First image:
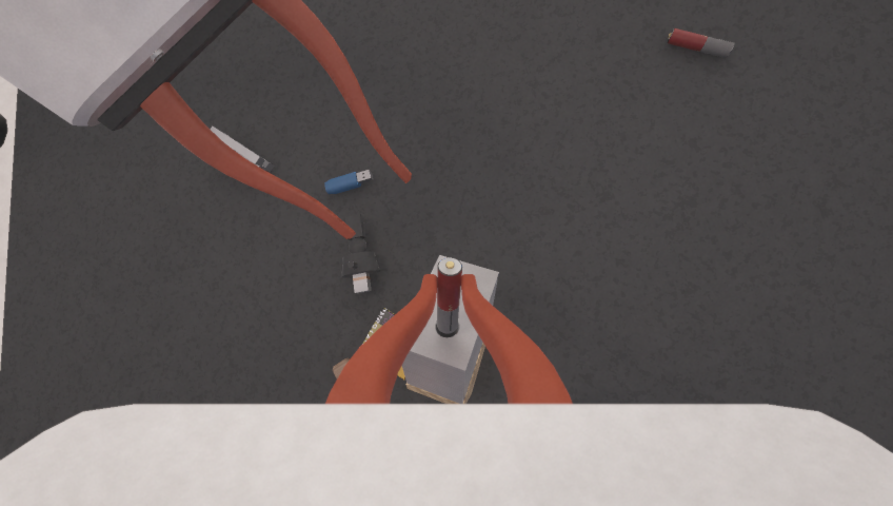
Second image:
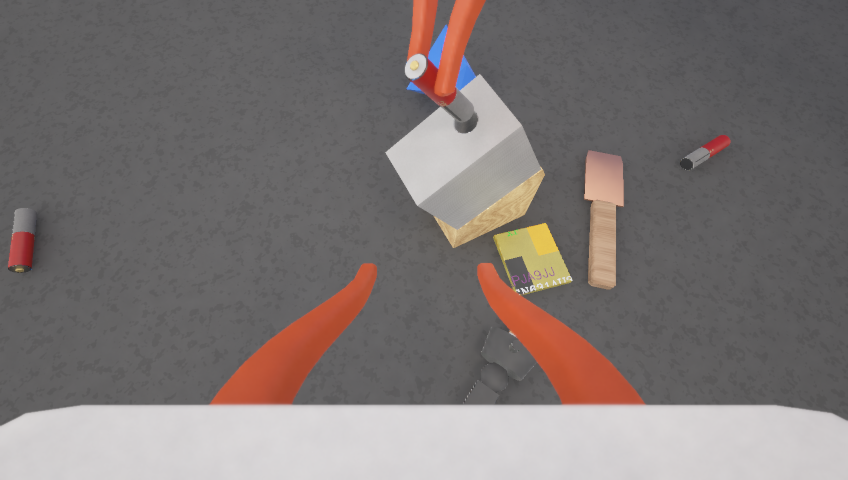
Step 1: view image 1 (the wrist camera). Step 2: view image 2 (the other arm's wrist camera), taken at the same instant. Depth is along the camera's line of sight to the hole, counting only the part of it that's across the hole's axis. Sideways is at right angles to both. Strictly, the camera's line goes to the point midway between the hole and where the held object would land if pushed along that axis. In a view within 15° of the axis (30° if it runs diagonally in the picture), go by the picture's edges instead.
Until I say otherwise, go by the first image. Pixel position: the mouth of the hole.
(447, 326)
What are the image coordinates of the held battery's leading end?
(447, 325)
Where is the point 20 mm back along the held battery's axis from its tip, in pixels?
(448, 300)
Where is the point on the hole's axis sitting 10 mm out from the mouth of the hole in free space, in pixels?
(447, 317)
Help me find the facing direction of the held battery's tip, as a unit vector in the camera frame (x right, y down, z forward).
[-0.02, 0.70, 0.71]
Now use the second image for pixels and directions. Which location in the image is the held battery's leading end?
(464, 111)
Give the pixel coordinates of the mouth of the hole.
(465, 121)
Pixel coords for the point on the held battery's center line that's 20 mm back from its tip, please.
(444, 93)
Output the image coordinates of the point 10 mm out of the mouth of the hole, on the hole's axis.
(458, 111)
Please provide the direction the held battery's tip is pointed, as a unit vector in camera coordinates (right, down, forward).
[0.51, 0.11, 0.86]
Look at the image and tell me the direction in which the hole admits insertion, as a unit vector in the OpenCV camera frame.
[0.42, 0.19, 0.89]
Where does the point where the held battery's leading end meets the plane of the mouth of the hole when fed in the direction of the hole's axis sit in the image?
(468, 117)
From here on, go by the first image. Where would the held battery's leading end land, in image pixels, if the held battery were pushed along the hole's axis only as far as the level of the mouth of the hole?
(447, 330)
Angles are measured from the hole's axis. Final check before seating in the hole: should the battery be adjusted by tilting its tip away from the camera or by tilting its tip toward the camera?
It should be adjusted by tilting its tip 7° away from the camera.
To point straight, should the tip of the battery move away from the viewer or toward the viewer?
away
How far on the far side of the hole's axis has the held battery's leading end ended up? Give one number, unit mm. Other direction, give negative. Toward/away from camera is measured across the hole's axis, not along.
-2.1
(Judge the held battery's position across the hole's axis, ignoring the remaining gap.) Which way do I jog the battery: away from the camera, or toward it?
away
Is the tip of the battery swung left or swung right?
It's swung left.
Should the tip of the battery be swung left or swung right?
It should be swung right.
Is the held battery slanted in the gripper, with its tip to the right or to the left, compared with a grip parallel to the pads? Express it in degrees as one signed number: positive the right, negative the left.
-2
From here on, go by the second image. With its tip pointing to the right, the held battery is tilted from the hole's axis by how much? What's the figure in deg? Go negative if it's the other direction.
7
